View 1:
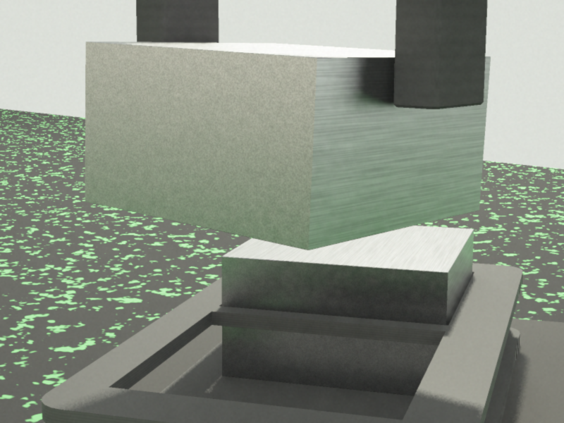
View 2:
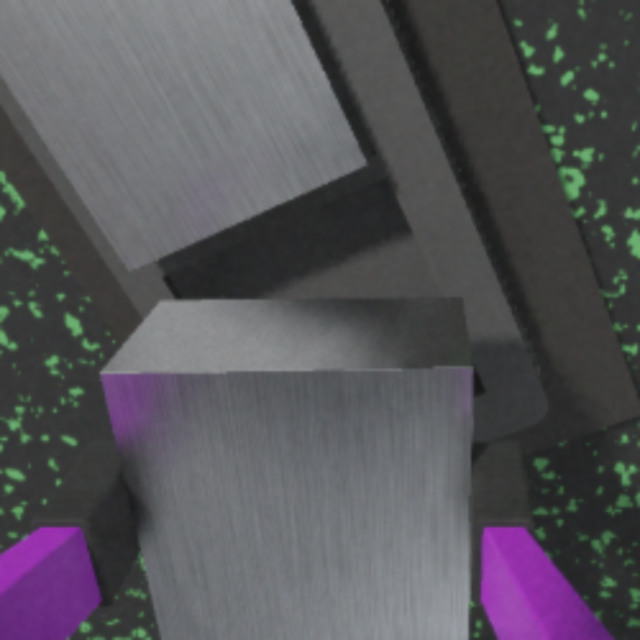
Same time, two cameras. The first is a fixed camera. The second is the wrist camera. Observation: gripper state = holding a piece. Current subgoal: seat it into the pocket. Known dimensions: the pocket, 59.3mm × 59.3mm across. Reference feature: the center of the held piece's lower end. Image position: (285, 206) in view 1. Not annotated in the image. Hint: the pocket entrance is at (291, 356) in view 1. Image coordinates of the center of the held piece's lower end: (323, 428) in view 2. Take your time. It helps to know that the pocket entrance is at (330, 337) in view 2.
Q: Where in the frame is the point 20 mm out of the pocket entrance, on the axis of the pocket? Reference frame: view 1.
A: (292, 267)
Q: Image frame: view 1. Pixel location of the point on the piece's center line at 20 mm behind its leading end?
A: (289, 109)
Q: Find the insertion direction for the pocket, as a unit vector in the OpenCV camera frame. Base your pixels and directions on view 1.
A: [-0.01, 0.98, 0.17]
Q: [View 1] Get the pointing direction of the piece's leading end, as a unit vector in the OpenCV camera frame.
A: [-0.04, 0.98, 0.18]
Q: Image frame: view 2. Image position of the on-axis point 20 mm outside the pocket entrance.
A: (318, 373)
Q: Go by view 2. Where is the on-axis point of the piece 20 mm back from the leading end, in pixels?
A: (312, 482)
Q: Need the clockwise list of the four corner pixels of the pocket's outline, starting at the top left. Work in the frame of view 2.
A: (161, 277), (387, 176), (486, 392), (283, 469)
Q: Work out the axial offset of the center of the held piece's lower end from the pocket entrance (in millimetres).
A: 35
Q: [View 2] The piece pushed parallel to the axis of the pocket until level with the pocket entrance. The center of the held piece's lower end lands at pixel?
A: (343, 358)
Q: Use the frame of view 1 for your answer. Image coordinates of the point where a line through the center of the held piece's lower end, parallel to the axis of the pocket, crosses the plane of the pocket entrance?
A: (284, 366)
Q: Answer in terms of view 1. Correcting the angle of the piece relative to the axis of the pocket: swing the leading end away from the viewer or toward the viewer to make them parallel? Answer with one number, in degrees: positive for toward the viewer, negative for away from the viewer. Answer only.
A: 0.7
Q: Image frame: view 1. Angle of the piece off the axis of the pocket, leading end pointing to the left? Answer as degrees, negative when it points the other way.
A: 1.9
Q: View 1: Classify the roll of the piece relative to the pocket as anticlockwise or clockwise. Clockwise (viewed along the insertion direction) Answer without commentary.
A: Clockwise
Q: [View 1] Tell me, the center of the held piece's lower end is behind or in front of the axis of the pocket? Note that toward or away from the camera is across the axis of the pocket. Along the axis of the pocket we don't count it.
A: In front
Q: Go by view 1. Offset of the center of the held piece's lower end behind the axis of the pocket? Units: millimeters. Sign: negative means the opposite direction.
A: -6
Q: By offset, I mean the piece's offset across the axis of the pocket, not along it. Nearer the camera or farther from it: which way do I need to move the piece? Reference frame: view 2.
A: Nearer the camera.
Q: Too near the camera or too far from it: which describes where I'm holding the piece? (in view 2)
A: Too far from it.
